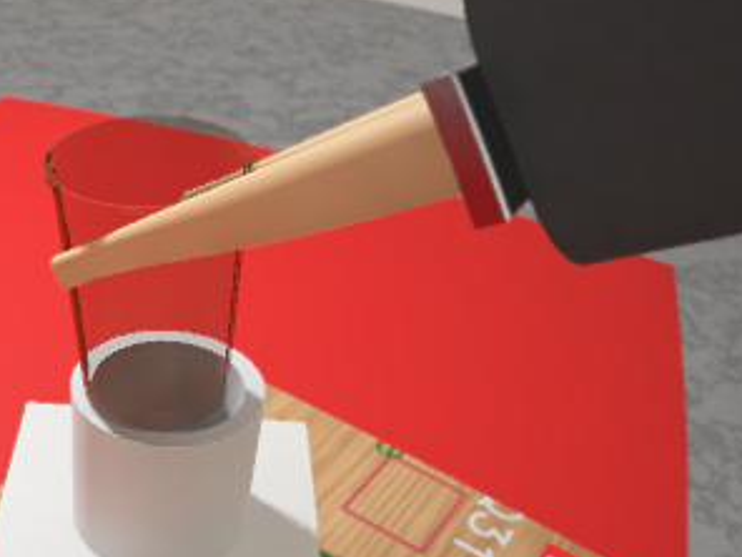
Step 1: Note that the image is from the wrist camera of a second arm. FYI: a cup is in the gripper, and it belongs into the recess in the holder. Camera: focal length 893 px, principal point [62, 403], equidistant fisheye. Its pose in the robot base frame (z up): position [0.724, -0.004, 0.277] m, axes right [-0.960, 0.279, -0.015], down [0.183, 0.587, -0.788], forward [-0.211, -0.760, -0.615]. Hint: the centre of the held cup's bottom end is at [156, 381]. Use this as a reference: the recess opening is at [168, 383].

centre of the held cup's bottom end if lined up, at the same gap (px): [169, 375]
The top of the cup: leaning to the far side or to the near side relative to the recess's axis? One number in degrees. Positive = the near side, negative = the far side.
4
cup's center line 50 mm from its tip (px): [152, 238]
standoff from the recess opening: 3.2 mm
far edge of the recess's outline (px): [171, 340]
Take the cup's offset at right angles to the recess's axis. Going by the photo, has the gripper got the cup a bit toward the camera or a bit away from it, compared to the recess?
A bit toward the camera, 3.8 mm.
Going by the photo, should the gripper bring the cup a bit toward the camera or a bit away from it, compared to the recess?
A bit away from the camera, 3.8 mm.
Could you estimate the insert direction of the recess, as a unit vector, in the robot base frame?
[0.00, 0.00, -1.00]
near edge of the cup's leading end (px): [152, 431]
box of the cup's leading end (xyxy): [83, 337, 227, 431]
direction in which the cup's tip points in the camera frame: [0.08, 0.74, 0.66]
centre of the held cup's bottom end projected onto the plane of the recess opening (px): [155, 390]
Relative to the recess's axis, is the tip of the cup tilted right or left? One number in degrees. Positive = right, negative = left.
3
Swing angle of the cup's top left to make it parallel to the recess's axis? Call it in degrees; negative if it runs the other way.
-3
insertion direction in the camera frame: [0.01, 0.79, 0.61]
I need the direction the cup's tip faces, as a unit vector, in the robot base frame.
[-0.08, -0.04, -1.00]
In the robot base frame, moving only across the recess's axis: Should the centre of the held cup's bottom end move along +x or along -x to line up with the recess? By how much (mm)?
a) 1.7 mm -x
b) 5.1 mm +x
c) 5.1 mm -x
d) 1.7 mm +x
c
